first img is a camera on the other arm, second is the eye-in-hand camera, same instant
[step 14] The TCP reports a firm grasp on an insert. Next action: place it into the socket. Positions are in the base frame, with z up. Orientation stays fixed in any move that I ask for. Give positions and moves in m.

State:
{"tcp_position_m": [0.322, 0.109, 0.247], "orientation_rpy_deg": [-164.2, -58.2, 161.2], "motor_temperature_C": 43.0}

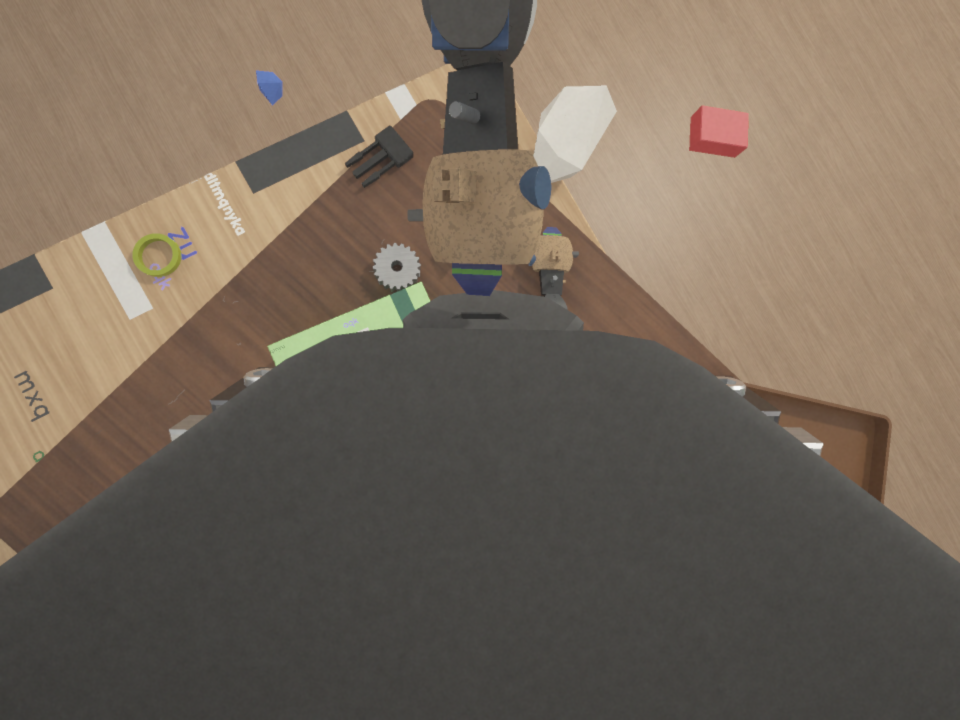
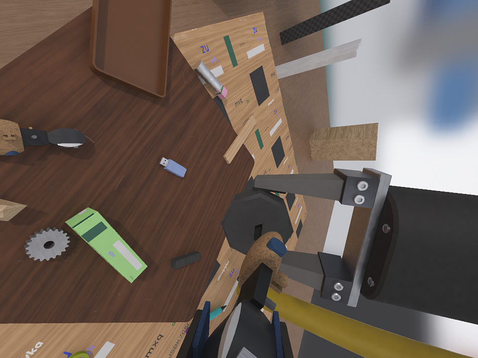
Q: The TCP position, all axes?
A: [0.322, 0.109, 0.247]
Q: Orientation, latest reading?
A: [-164.2, -58.2, 161.2]
